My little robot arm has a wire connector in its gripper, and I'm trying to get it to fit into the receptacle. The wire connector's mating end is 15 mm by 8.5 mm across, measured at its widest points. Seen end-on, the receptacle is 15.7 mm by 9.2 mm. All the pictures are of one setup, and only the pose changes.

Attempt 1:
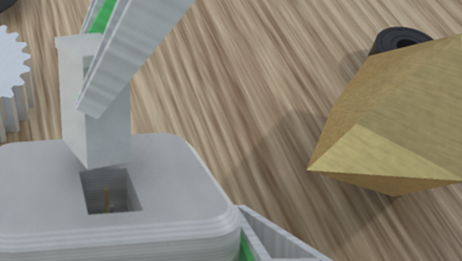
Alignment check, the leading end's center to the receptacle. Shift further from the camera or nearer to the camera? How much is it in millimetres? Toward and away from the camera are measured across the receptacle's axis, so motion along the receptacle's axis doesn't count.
Nearer, 7.8 mm
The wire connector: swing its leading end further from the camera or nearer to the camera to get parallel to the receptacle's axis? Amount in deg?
Further, 0.8°
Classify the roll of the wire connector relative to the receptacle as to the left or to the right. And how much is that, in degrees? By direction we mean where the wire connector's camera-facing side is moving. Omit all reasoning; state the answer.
Right, 13.1°

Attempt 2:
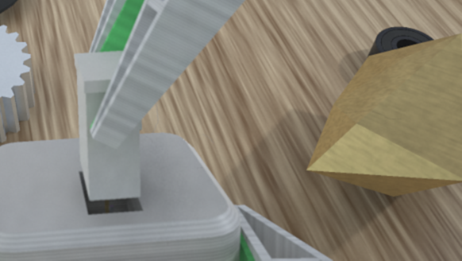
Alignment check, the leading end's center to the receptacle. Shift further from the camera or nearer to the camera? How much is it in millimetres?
0.0 mm
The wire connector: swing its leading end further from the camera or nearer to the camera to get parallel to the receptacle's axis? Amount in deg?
0.0°
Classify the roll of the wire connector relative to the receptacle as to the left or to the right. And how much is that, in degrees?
0.0°

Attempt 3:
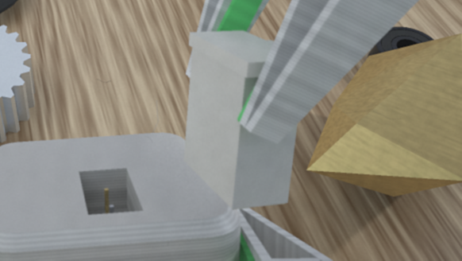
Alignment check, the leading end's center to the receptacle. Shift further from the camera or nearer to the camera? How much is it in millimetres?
Further, 12.1 mm
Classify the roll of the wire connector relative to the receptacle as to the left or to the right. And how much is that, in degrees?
Right, 9.6°

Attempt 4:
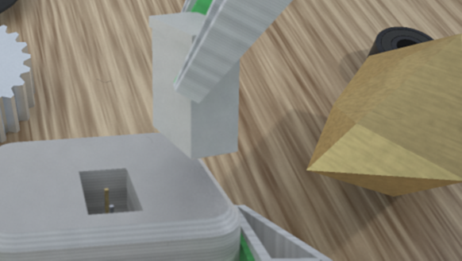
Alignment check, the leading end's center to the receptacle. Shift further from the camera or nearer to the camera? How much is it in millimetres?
Nearer, 3.1 mm
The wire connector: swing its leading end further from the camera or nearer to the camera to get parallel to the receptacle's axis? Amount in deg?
0.0°
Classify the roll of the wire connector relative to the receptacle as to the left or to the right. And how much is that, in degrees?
Right, 11.1°

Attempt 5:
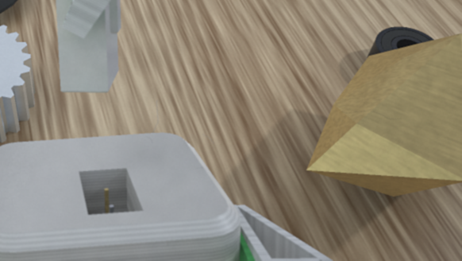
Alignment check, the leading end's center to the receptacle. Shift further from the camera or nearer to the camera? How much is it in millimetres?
Nearer, 9.8 mm
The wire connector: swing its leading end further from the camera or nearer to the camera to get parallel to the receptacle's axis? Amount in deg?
Further, 3.0°
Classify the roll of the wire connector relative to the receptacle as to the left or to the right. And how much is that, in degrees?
Left, 16.2°

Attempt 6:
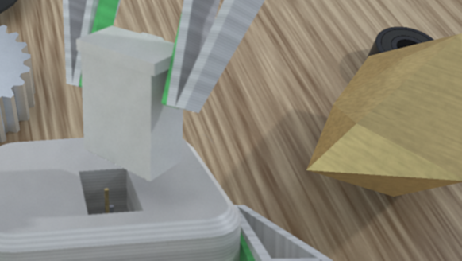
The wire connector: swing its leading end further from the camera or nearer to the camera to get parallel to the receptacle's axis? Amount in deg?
Nearer, 6.3°
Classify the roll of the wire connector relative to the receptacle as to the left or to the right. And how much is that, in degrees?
Right, 39.1°
